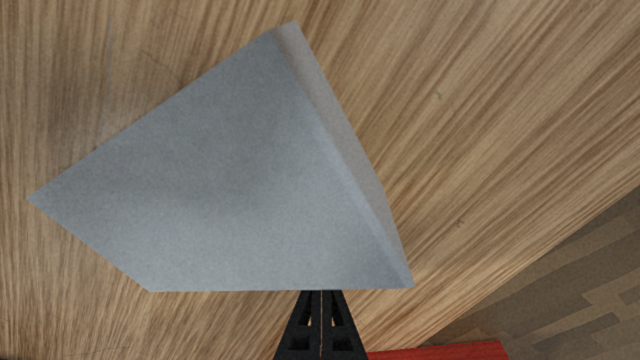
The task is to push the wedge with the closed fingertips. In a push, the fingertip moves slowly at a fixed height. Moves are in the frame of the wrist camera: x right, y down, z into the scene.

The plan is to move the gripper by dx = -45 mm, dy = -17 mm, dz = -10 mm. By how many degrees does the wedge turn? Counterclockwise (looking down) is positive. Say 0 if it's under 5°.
-22

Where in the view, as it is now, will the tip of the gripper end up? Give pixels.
[199, 245]
